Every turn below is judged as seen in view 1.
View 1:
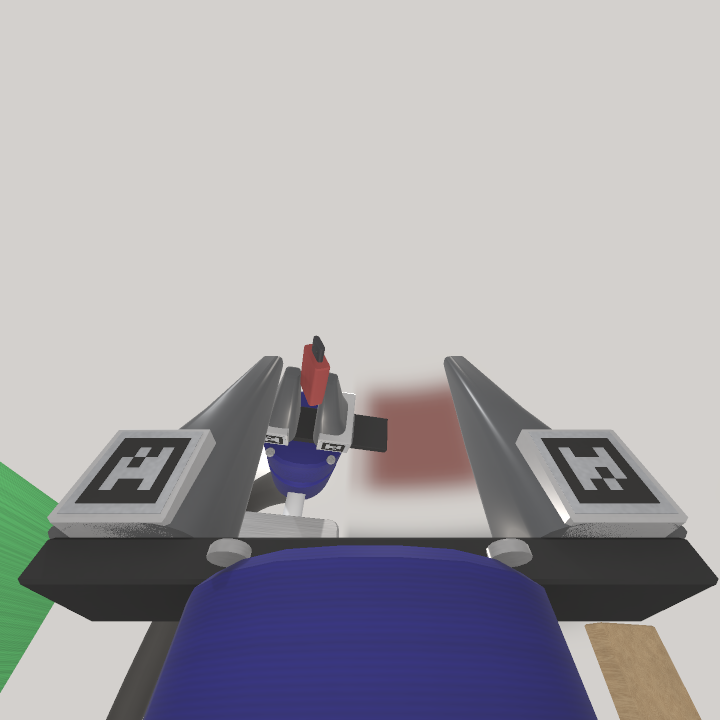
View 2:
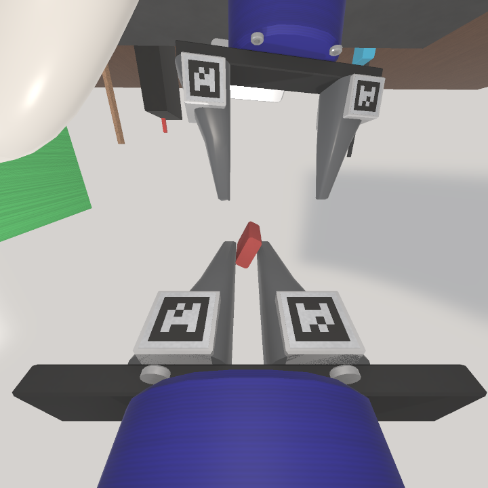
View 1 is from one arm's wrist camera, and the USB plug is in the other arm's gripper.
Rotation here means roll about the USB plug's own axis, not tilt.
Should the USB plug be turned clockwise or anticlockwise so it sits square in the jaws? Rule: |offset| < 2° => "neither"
clockwise
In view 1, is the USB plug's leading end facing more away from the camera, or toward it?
toward
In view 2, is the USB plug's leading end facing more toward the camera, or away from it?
away
